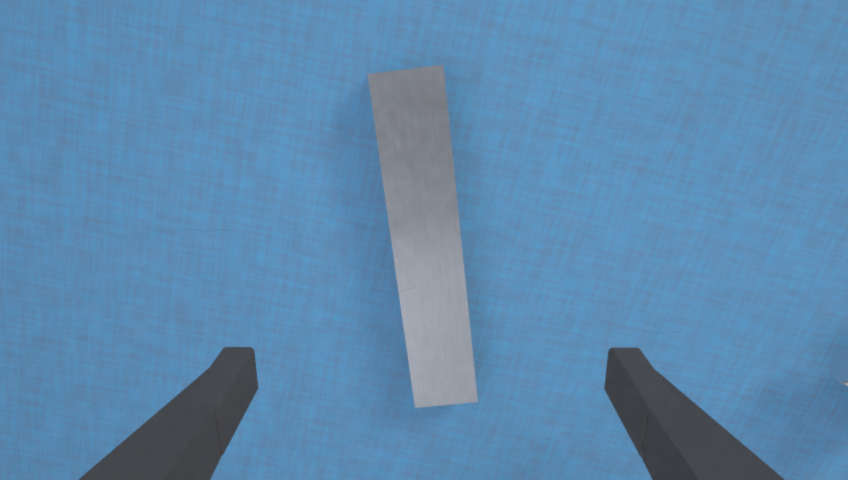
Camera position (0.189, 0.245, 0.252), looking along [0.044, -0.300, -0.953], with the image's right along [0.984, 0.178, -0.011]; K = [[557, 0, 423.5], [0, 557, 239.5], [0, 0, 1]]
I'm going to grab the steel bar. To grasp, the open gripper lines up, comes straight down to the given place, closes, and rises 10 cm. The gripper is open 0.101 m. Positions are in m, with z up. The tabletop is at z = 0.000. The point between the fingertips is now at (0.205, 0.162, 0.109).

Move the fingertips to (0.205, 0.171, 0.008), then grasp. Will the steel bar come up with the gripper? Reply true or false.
true

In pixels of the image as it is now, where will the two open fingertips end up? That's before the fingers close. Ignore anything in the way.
(324, 237) and (544, 237)

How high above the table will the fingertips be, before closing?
0.008 m
